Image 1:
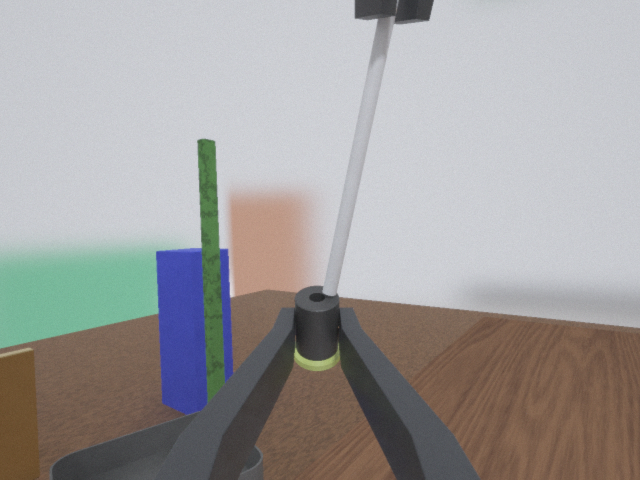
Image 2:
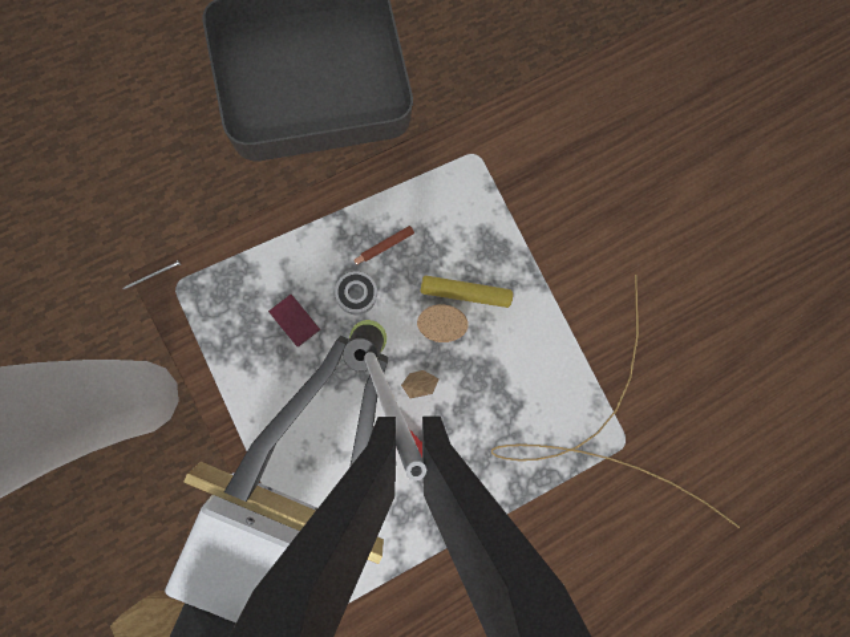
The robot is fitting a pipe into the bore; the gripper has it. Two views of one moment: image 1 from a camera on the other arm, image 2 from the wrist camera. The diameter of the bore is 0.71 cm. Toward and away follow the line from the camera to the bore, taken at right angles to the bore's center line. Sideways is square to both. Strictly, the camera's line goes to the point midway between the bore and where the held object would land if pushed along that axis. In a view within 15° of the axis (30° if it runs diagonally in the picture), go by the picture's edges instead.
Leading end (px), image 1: (329, 292)
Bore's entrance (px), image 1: (317, 297)
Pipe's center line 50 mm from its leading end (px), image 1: (352, 180)
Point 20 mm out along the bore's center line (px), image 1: (317, 257)
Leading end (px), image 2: (370, 357)
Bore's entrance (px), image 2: (360, 355)
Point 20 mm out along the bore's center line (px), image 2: (354, 368)
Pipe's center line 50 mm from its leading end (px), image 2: (381, 385)
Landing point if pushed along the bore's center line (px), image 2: (370, 356)
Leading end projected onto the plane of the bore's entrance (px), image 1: (329, 295)
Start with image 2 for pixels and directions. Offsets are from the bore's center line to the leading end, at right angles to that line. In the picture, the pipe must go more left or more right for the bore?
More left
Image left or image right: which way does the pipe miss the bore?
Image right
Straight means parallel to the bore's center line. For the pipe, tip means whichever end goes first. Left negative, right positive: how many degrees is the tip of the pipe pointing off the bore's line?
-11°
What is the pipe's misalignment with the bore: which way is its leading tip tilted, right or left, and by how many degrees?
Left, 11 degrees
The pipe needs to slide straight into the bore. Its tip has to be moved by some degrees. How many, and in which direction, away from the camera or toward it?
11 degrees, toward the camera.
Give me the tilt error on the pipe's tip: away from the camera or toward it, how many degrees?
Away from the camera, 11°
